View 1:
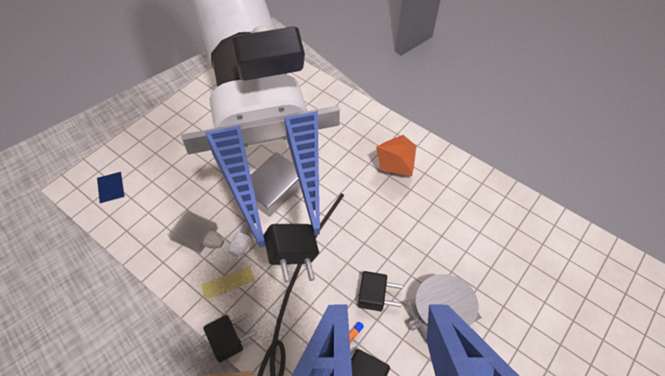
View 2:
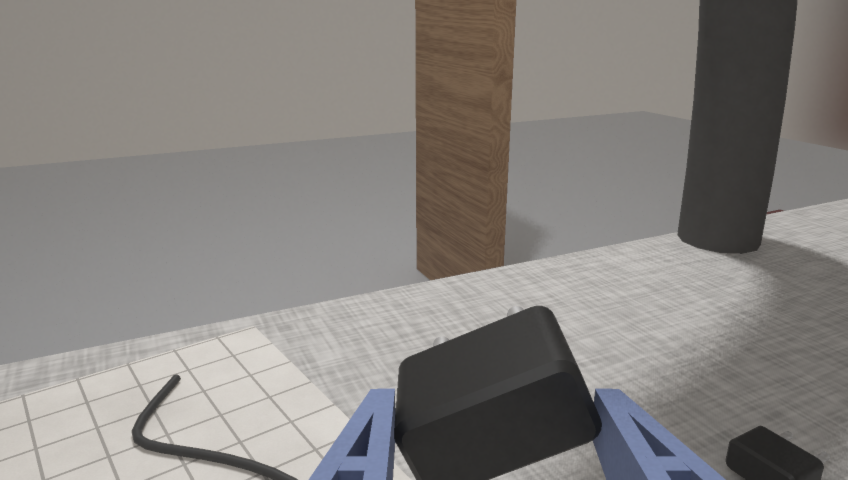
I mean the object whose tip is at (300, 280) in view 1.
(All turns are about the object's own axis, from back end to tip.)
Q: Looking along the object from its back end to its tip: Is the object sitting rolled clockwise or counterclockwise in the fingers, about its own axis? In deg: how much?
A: 24° counterclockwise
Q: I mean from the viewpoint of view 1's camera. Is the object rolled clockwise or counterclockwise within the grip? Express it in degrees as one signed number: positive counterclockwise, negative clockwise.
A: -24
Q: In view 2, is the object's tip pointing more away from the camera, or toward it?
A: away
